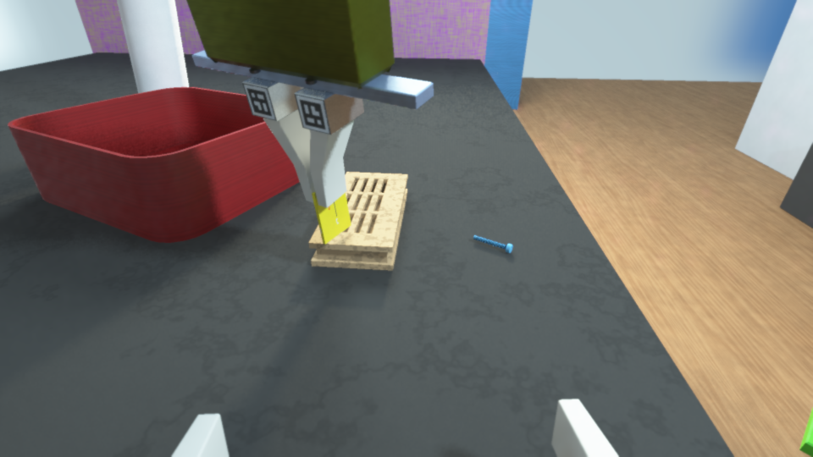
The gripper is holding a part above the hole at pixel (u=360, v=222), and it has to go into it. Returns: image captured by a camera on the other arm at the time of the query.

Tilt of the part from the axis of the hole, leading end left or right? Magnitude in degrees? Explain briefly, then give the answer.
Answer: Leading end at (337, 234)
20 mm back along its center line: (331, 204)
If it were straight, that would be at (335, 204)
The difference has a component of 3.6 px left
At about 1.77 px/mm, that's 3.6 / 1.77 = 2.0 mm
Its rear end leans asin(2.0 / 20) = 6° that way, so its leading end points right
Answer: right, 6 degrees
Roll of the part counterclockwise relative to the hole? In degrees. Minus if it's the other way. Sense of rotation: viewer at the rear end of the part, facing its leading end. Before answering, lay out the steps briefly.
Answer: Across its leading end, its midline runs from (324, 244) to (350, 225)
Matched to the hole, that would run from (332, 244) to (342, 224)
So it's rolled about 27° clockwise
Answer: -27
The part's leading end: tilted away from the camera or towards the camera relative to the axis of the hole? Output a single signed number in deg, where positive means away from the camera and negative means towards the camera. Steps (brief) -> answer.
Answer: Leading end at (337, 234)
20 mm back along its center line: (331, 204)
If it were straight, that would be at (335, 204)
The difference has a component of 0.5 px away from the camera
At about 0.78 px/mm, that's 0.5 / 0.78 = 0.6 mm
Its rear end leans asin(0.6 / 20) = 2° that way, so its leading end points towards the camera
Answer: -2
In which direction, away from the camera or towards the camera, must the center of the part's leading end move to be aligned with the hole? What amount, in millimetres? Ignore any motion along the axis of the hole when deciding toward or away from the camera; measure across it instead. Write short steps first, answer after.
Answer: Leading end at (337, 234), hole at (360, 222)
Gap along the axis ≈ 3.3 mm
Pushed straight in, it lands at (338, 238)
Its miss has a component of 14.9 px towards the camera
Scale that way ≈ 0.81 px/mm
Offset = 14.9 / 0.81 = 18.4 mm
Answer: away, 18.4 mm
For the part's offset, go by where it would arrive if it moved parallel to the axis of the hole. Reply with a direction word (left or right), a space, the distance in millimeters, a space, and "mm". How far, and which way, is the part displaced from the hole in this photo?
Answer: left 14.2 mm
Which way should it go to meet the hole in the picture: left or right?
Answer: Right
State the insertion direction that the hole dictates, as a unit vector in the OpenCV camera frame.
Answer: [-0.01, 0.87, 0.50]
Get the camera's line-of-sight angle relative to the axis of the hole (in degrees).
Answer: 61 degrees
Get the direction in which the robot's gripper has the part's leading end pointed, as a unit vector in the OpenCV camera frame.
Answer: [0.10, 0.87, 0.49]
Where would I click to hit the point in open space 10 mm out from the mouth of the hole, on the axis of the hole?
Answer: (359, 208)
